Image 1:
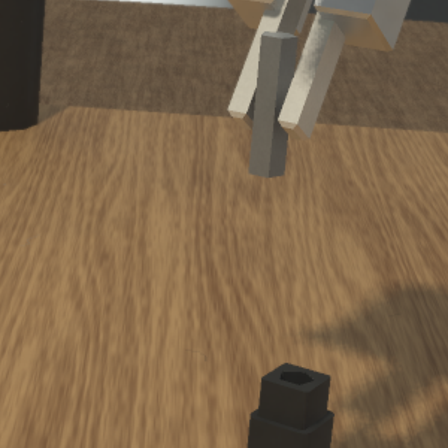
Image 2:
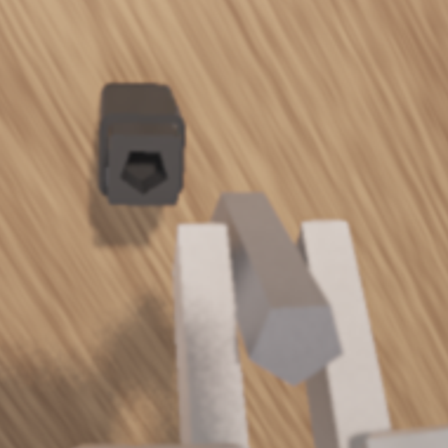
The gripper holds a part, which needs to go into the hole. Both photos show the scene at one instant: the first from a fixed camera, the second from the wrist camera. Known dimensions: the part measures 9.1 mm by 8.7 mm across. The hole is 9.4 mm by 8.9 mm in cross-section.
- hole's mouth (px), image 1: (296, 377)
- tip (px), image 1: (265, 172)
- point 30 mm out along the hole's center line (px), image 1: (307, 270)
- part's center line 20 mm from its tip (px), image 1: (272, 95)
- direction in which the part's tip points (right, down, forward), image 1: [-0.06, 0.96, 0.28]
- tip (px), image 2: (240, 220)
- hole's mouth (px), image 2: (144, 171)
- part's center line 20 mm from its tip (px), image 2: (268, 280)
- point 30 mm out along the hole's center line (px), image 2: (152, 221)
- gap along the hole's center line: 56 mm
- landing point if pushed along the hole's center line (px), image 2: (196, 125)
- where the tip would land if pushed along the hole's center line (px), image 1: (246, 378)
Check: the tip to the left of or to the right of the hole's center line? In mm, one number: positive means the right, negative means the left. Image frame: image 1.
-13
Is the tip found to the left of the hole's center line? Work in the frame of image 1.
yes
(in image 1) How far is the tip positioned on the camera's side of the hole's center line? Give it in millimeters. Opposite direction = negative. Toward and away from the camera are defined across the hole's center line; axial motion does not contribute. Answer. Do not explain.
+4
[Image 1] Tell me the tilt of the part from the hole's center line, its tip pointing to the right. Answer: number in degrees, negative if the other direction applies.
0
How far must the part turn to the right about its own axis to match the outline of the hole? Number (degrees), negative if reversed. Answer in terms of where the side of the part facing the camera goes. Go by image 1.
-1
